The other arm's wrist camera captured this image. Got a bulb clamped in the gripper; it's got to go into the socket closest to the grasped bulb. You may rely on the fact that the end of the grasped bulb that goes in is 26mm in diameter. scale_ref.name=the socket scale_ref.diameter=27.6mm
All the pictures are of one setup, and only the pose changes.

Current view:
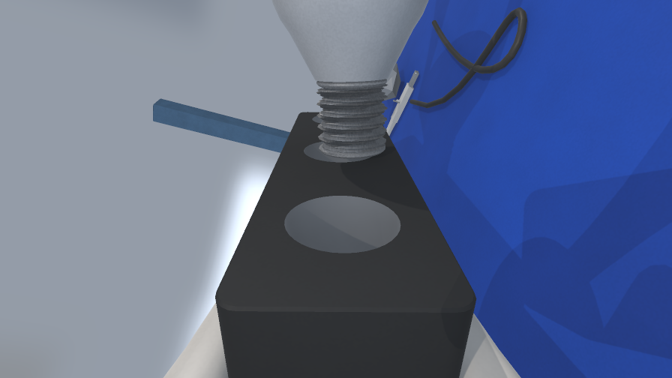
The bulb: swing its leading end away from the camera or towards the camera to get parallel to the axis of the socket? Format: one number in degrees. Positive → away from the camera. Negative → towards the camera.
2
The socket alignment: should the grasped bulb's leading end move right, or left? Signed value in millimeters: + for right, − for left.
-5
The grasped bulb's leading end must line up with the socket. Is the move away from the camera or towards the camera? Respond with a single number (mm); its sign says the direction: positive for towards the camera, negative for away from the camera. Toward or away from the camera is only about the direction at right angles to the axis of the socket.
-1
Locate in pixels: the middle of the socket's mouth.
(339, 150)

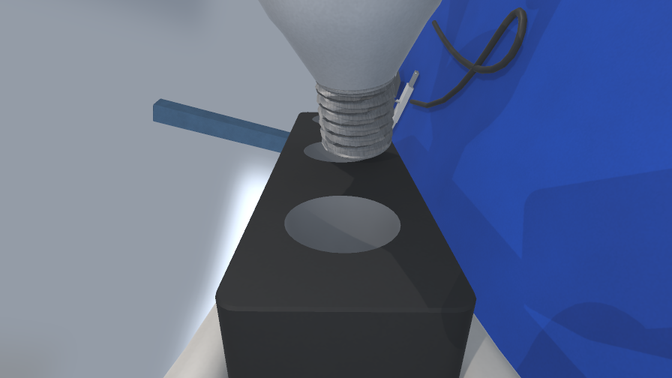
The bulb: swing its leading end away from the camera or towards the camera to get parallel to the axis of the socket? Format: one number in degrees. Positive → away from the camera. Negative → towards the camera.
-19
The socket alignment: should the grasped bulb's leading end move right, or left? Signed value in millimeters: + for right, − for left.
-6
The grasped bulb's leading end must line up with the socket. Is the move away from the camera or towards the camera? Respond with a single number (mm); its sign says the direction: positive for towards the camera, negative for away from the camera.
-6
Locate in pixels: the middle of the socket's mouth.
(339, 150)

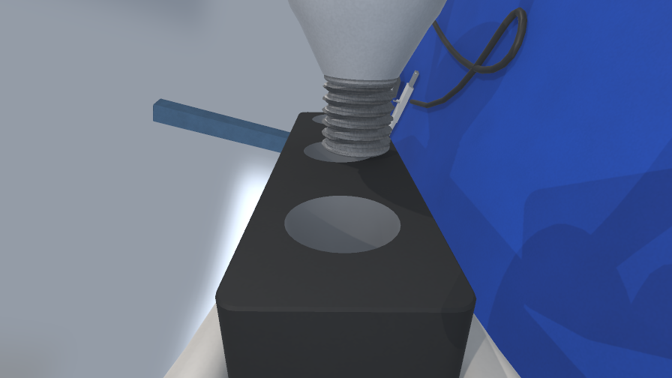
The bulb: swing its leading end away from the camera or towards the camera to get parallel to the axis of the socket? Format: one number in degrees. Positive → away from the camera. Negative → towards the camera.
-2
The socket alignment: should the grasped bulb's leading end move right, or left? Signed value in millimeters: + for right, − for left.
-6
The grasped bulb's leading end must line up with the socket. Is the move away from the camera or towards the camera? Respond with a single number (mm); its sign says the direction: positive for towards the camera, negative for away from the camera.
-3
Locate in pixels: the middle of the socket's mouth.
(339, 150)

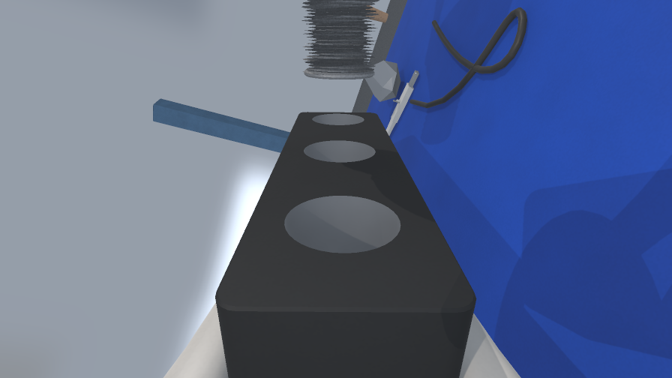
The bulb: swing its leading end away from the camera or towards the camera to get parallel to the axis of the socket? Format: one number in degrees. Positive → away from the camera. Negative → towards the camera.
0
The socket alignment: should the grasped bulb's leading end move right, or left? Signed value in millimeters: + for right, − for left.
1
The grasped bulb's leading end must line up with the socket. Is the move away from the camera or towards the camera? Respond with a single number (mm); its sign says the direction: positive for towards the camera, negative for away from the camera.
1
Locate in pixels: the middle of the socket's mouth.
(339, 150)

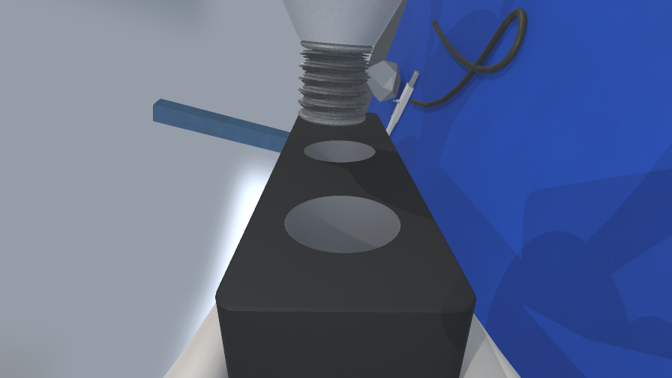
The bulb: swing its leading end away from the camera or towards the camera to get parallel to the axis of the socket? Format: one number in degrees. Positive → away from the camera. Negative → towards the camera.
-1
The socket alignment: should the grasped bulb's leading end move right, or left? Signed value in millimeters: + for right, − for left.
3
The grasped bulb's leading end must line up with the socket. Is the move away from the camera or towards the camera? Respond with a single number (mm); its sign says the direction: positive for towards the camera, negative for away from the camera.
1
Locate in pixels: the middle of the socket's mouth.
(339, 150)

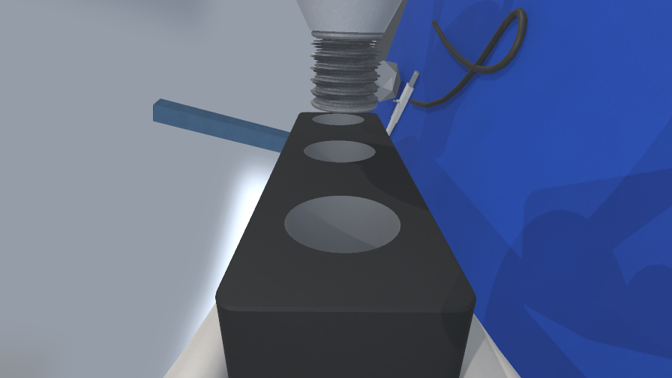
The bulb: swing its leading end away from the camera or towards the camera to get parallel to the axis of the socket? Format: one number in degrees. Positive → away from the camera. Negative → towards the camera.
-2
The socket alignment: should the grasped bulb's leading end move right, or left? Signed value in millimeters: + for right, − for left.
-1
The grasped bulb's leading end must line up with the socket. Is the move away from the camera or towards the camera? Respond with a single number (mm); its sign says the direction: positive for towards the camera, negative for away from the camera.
5
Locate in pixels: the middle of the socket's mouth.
(339, 150)

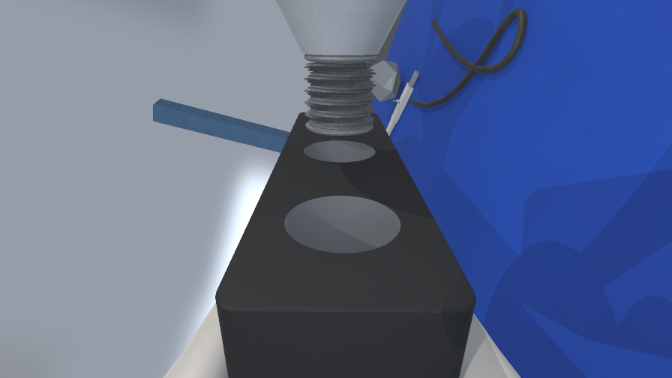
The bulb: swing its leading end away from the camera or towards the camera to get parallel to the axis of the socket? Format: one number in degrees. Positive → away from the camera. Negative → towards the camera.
0
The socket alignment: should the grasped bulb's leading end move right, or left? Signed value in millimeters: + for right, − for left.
0
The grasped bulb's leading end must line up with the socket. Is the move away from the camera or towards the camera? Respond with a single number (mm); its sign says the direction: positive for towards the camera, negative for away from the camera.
0
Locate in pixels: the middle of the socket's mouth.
(339, 150)

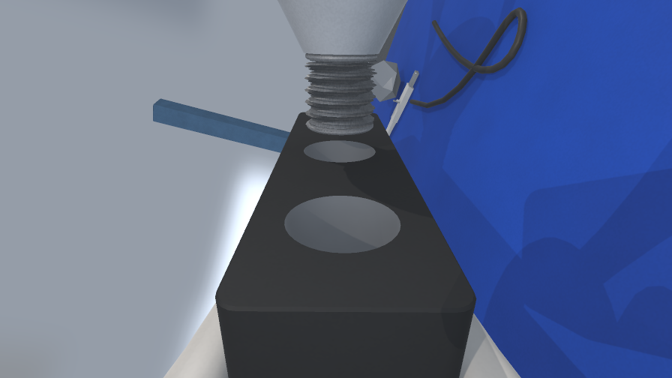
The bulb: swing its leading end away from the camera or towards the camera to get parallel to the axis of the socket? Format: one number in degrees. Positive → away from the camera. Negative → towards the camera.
0
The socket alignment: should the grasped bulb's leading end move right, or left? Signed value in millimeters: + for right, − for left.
0
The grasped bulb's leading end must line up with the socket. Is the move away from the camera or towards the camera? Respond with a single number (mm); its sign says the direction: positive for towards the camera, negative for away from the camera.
0
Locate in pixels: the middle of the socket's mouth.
(339, 150)
